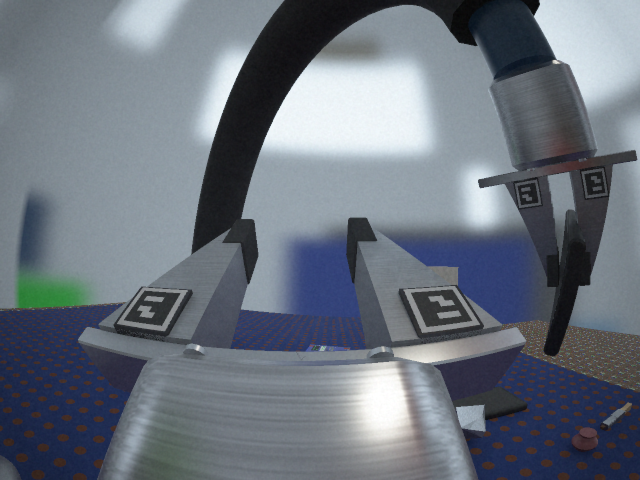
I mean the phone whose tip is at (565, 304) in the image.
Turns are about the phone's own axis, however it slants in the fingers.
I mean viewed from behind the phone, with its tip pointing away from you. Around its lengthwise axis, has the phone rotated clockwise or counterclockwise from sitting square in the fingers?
Counterclockwise
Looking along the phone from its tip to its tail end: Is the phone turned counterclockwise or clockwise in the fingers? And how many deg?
12.2 degrees clockwise
